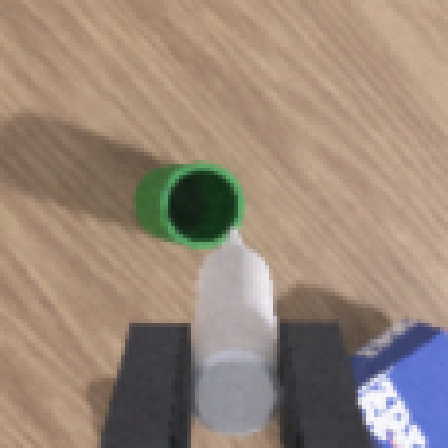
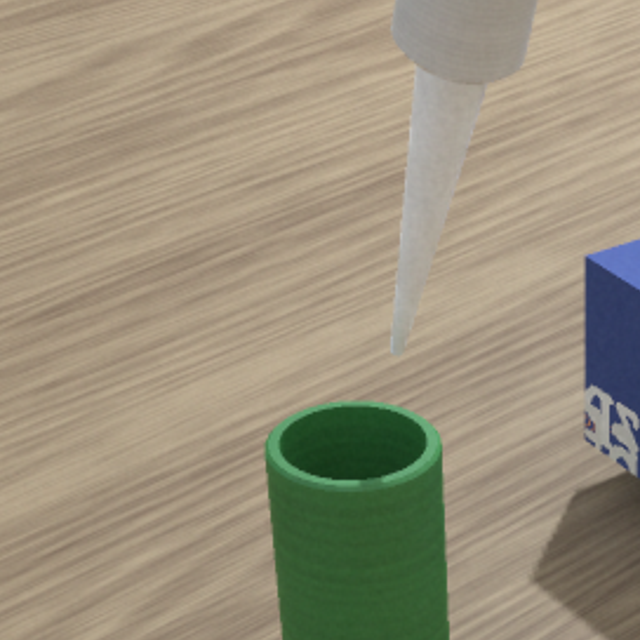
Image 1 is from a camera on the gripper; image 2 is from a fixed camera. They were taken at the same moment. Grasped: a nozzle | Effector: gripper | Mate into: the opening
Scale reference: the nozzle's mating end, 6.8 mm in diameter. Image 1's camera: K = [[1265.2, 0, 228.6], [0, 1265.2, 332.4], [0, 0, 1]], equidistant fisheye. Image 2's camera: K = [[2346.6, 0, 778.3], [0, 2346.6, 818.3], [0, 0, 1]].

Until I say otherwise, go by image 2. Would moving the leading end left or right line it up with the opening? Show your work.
Leading end at (396, 351), opening at (353, 442)
Gap along the axis ≈ 7.5 mm
Pushed straight in, it lands at (400, 418)
Its miss has a component of 48.4 px right
Scale that way ≈ 10.22 px/mm
Offset = 48.4 / 10.22 = 4.7 mm
So: Left

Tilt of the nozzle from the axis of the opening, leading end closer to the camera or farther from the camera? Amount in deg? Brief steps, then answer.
If it were straight, the nozzle would be seen about 62° from end-on
It's seen about 50° from end-on
Its back end leans 62 - 50 = 12° closer to the camera, so its leading end points farther from the camera
So: Farther, 12°

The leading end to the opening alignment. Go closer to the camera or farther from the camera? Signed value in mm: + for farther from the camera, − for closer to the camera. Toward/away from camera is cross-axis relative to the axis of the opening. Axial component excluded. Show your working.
Leading end at (396, 351), opening at (353, 442)
Gap along the axis ≈ 7.5 mm
Pushed straight in, it lands at (400, 418)
Its miss has a component of 22.2 px farther from the camera
Scale that way ≈ 5.11 px/mm
Offset = 22.2 / 5.11 = 4.3 mm
So: -4.3
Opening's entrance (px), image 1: (202, 205)
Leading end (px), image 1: (233, 230)
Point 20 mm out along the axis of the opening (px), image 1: (223, 208)
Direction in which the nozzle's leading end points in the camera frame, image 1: [0.00, -0.31, 0.95]
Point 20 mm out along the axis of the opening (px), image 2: (340, 253)
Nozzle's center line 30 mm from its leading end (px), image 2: (448, 91)
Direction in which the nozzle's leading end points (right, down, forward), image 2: [-0.27, 0.62, 0.74]
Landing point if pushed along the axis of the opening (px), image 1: (225, 229)
